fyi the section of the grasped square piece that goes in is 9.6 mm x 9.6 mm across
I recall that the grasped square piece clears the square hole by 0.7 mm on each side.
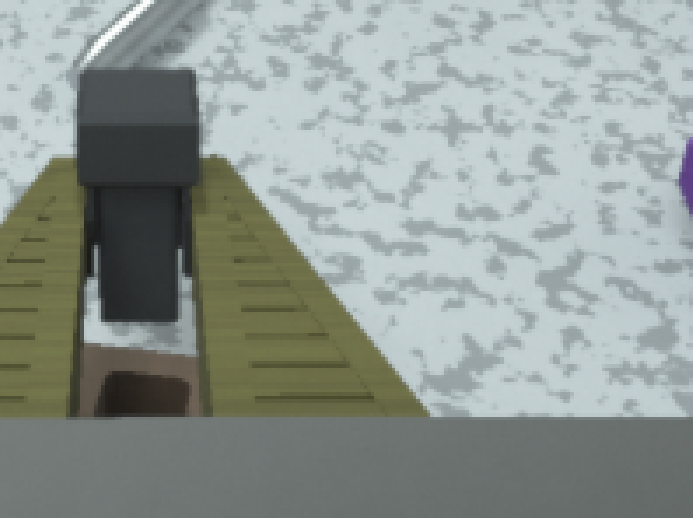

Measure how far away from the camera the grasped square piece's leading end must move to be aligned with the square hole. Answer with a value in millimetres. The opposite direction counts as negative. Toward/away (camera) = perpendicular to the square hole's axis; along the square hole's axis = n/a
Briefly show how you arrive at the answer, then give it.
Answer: Tip at (139, 301), square hole at (143, 400)
Gap along the axis ≈ 10.8 mm
Pushed straight in, it lands at (136, 373)
Its miss has a component of 26.6 px away from the camera
Scale that way ≈ 4.93 px/mm
Offset = 26.6 / 4.93 = 5.4 mm
Answer: -5.4

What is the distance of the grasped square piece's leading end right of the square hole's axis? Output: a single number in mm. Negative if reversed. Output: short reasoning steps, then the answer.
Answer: Tip at (139, 301), square hole at (143, 400)
Gap along the axis ≈ 10.8 mm
Pushed straight in, it lands at (136, 373)
Its miss has a component of 7.9 px left
Scale that way ≈ 8.04 px/mm
Offset = 7.9 / 8.04 = 1.0 mm
Answer: -1.0

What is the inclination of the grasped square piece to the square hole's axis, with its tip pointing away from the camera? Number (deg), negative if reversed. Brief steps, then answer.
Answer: If it were straight, the grasped square piece would be seen about 57° from end-on
It's seen about 55° from end-on
Its tail end leans 57 - 55 = 2° towards the camera, so its tip points away from the camera
Answer: 2

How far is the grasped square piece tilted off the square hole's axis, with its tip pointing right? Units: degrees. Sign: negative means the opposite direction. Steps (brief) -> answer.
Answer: Tip at (139, 301)
20 mm back along its center line: (138, 156)
If it were straight, that would be at (145, 153)
The difference has a component of 6.9 px left
At about 8.77 px/mm, that's 6.9 / 8.77 = 0.8 mm
Its tail end leans asin(0.8 / 20) = 2° that way, so its tip points right
Answer: 2
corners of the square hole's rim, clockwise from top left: (107, 368), (193, 379), (182, 434), (90, 422)
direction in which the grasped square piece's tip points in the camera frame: [0.02, 0.87, 0.48]
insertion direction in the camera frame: [-0.02, 0.89, 0.46]
